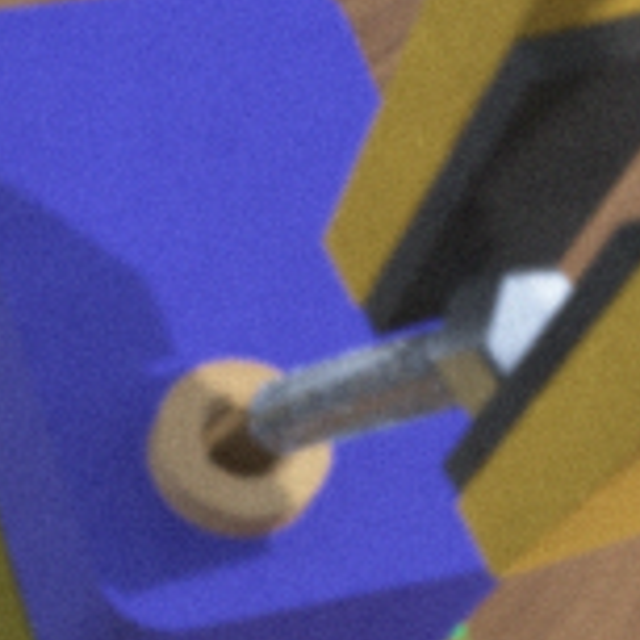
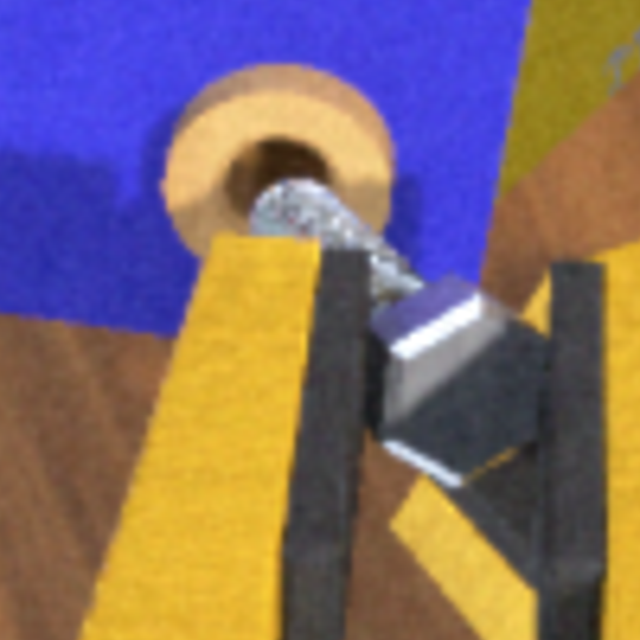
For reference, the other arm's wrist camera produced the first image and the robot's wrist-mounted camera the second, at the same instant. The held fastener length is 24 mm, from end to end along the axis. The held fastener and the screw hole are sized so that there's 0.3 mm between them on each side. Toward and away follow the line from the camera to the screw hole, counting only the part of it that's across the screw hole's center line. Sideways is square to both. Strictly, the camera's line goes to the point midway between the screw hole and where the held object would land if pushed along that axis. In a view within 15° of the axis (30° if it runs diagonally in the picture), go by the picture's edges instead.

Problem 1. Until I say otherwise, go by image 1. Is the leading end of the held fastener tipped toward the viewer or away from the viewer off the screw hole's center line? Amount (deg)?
6° away

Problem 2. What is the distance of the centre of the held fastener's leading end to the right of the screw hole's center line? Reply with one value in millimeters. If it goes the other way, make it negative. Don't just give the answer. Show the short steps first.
Leading end at (278, 417), screw hole at (245, 437)
Gap along the axis ≈ 4.2 mm
Pushed straight in, it lands at (261, 448)
Its miss has a component of 19.3 px to the right
Scale that way ≈ 15.03 px/mm
Offset = 19.3 / 15.03 = 1.3 mm
Answer: 1.3
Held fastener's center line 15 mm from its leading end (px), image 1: (429, 373)
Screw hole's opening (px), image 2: (277, 191)
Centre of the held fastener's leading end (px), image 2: (293, 223)
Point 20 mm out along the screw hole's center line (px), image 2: (241, 410)
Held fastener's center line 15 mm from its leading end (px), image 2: (396, 324)
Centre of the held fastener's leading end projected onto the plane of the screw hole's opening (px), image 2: (299, 181)

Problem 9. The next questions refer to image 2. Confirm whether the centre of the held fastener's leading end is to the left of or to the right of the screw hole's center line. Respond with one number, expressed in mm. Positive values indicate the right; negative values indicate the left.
1.0

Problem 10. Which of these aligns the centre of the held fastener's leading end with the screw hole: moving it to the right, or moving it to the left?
Left
